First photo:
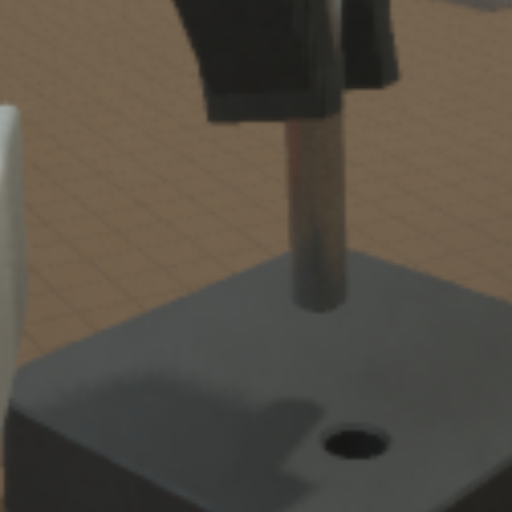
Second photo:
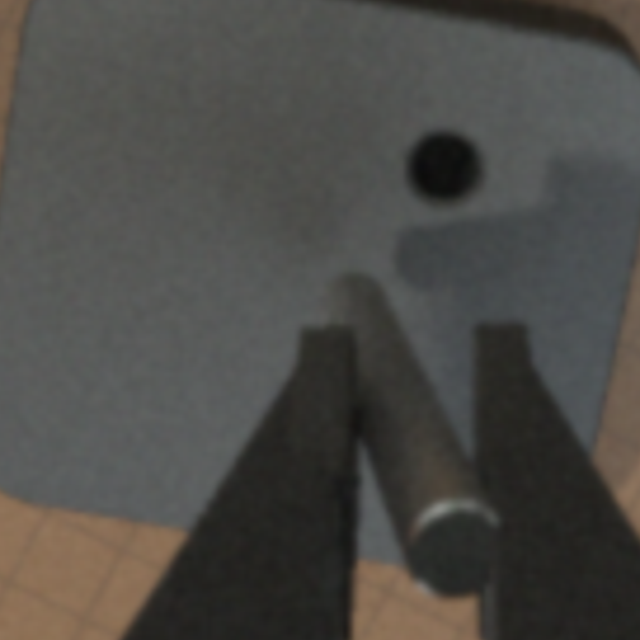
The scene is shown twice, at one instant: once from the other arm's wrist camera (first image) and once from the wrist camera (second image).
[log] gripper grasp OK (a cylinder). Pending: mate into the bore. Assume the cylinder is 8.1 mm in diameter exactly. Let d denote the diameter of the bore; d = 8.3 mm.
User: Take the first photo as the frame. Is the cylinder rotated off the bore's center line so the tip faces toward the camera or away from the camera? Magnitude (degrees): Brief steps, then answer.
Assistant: If it were straight, the cylinder would be seen about 66° from end-on
It's seen about 56° from end-on
Its back end leans 66 - 56 = 10° toward the camera, so its tip points away from the camera
=> 10° away

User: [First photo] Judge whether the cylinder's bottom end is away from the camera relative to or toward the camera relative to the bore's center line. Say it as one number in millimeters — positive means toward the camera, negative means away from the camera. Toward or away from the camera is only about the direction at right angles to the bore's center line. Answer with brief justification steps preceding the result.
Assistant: The first photo: tip at (319, 297), bore at (355, 440)
The second photo: tip at (352, 306), bore at (445, 169)
Let g be the gap along the axis, d the offset away from the first photo's camera, and s the offset to the right in the first photo
s ≈ -5.3 mm
In the first photo it looks 19.4 mm out along the axis: 0.87 g + 0.48 d + 0.01 s = 19.4
In the second photo it looks -10.9 mm across the axis (right is positive): -0.88 d - 0.47 s = -10.9
Solving: g = 14.0 mm, d = 15.2 mm
=> -15.2
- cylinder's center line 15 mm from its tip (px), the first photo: (316, 206)
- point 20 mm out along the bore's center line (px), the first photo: (357, 302)
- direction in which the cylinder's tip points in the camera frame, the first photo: [0.03, 0.93, 0.38]
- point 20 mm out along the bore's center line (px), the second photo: (446, 220)
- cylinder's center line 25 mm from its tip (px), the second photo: (384, 381)
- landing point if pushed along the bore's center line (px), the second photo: (357, 265)
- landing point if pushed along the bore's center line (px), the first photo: (318, 386)

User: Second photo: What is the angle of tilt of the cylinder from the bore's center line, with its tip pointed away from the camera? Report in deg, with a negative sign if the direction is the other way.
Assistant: 4

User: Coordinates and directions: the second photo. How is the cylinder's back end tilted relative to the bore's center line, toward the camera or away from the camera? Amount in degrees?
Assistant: 4° toward

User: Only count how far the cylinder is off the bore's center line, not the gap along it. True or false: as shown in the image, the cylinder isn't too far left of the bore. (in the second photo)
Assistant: False

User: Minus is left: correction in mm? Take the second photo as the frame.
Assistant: 9.8 mm

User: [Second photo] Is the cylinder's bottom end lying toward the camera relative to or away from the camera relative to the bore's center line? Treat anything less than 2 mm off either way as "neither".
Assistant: away

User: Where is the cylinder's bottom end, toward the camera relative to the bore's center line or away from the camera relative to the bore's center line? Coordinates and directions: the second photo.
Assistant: away
